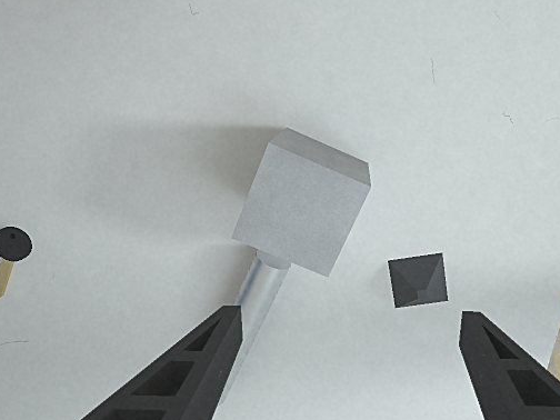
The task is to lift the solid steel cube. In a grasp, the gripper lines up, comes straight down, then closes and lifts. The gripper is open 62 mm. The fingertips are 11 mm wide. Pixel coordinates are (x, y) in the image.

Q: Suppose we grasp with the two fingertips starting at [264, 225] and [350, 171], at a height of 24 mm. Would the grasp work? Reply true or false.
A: false
